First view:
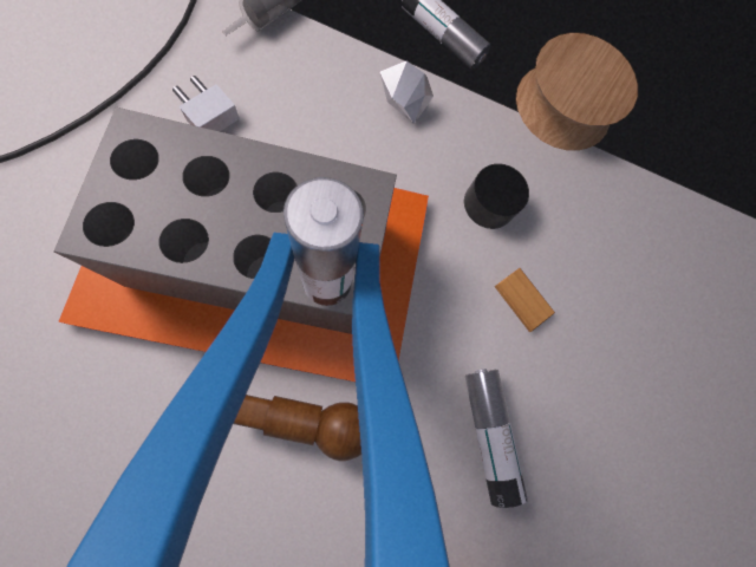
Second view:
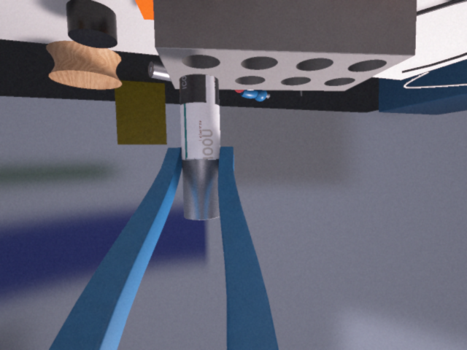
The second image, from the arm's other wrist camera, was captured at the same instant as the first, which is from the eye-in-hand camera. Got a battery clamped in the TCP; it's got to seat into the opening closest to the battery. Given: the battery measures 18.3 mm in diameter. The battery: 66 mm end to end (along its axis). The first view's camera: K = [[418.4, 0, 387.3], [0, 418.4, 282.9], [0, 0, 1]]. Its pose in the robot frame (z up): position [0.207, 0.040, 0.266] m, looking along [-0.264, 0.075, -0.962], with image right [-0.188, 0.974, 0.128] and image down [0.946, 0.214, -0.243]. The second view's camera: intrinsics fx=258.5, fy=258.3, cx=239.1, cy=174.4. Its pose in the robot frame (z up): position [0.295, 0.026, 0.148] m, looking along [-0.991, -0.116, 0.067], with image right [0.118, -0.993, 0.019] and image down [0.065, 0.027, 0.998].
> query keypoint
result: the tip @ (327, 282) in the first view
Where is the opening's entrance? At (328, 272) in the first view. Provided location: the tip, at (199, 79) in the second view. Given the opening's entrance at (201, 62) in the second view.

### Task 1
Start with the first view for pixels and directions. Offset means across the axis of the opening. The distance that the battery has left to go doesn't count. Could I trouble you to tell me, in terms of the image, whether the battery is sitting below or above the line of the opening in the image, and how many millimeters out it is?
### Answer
Below, 7 mm
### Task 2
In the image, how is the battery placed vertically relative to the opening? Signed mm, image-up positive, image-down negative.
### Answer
-7 mm
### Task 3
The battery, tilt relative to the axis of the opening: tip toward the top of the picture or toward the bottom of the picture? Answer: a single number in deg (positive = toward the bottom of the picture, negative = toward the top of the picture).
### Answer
0
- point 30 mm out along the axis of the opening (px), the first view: (328, 248)
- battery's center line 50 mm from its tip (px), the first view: (325, 235)
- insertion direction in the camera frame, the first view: [-0.13, 0.24, 0.96]
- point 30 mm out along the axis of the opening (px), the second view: (202, 123)
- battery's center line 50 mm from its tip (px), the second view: (202, 185)
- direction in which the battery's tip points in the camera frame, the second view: [-0.02, -1.00, -0.07]
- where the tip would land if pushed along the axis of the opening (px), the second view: (198, 56)
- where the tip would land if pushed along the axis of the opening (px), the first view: (327, 288)
